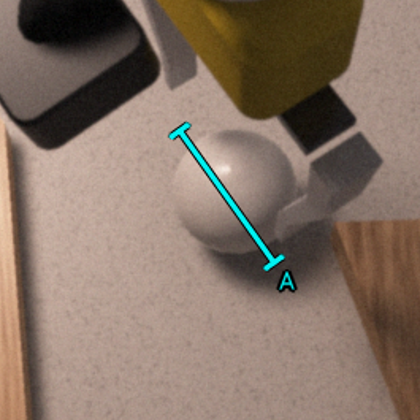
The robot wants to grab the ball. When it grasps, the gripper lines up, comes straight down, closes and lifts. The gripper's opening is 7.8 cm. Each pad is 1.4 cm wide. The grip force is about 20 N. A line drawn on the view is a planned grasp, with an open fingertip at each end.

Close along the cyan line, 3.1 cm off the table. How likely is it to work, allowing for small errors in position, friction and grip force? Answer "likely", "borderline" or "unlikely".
likely
